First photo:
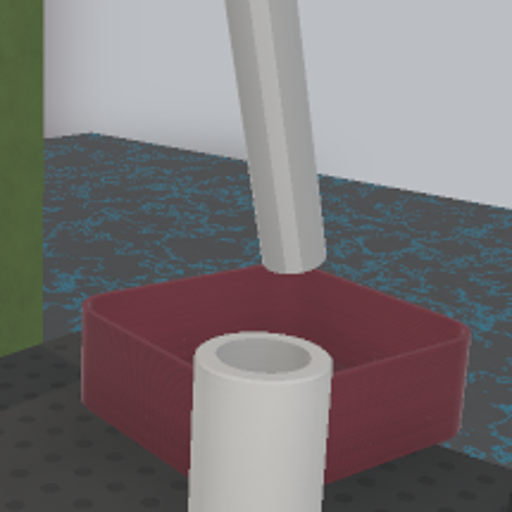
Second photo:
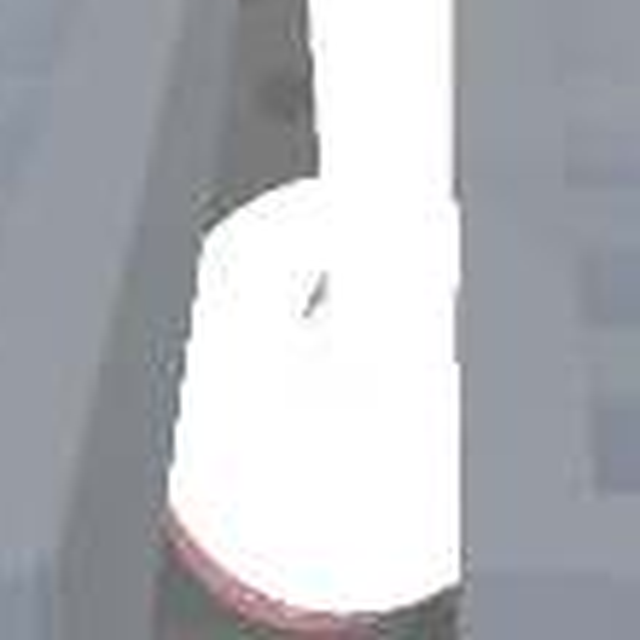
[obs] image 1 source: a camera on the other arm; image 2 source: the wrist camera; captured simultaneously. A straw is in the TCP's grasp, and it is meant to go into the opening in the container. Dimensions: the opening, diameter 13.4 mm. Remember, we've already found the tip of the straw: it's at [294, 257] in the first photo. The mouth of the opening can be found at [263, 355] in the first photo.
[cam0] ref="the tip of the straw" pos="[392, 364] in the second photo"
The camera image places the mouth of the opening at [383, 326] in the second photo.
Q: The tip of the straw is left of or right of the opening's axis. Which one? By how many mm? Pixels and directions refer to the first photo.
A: Right, 3.4 mm
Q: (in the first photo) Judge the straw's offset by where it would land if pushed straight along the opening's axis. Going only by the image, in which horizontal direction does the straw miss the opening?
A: Rightward
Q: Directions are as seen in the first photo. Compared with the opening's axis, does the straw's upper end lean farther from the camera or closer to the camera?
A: Closer
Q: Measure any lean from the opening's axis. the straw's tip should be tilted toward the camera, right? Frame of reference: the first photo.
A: yes
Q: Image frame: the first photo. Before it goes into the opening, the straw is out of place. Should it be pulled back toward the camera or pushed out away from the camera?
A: Pulled back
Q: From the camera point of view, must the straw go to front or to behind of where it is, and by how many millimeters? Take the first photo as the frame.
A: To front, 2.8 mm
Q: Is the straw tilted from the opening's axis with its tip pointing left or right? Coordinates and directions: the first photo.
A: Right
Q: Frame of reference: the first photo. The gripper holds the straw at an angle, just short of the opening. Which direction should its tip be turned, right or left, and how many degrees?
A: Left, 10 degrees
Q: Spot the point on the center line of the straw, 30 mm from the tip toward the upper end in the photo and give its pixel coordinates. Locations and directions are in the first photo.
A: [267, 50]
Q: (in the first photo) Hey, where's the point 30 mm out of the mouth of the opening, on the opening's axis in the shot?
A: [276, 142]
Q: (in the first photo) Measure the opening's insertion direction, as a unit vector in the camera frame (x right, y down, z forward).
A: [-0.05, 0.97, 0.25]
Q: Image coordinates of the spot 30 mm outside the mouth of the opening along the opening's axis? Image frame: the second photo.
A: [407, 277]
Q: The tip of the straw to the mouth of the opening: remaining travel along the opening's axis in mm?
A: 13.6 mm
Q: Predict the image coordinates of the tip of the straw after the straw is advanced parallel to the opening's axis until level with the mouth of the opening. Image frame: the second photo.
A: [382, 382]
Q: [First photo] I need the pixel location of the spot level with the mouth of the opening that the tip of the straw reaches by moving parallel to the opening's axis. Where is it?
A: [288, 349]
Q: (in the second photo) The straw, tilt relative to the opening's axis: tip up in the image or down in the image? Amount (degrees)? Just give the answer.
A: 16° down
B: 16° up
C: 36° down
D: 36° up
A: A
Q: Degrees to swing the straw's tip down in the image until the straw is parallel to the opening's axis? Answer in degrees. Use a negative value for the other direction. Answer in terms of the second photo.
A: -16
